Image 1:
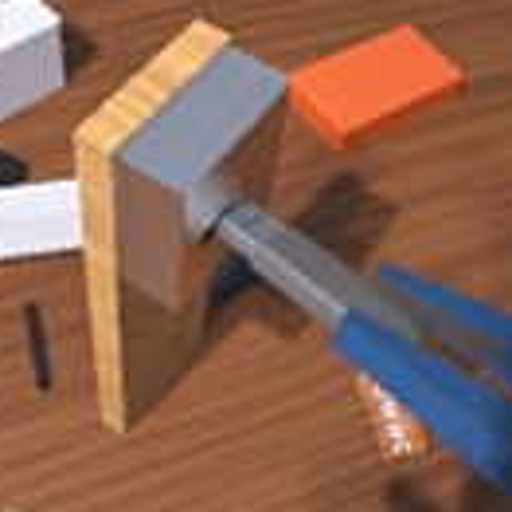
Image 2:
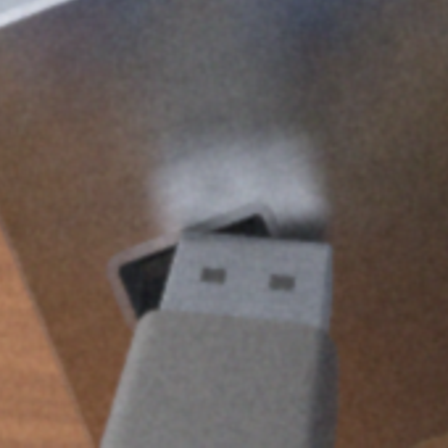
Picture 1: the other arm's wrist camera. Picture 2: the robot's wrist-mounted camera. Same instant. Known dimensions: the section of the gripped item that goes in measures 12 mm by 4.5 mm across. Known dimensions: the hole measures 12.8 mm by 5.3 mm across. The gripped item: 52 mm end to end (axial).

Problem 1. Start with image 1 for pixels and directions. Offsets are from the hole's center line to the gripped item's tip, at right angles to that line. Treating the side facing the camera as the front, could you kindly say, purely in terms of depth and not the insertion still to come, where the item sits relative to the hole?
Behind it

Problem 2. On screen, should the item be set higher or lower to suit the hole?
lower

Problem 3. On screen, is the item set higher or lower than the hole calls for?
higher

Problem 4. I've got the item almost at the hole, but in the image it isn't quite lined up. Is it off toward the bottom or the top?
top

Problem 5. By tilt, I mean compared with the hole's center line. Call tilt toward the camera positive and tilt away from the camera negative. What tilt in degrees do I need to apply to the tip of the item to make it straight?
+6°

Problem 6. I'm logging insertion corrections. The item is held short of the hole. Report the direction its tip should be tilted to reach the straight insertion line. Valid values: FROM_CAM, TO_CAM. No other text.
TO_CAM

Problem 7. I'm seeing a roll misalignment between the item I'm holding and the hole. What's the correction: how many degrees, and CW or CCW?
21° CCW

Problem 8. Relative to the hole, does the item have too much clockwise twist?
Yes.

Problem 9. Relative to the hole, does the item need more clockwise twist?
No.

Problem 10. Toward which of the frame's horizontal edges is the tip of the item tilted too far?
Toward the top edge

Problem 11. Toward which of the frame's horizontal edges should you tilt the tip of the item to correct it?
Toward the bottom edge

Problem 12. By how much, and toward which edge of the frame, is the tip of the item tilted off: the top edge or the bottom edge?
6° toward the top edge
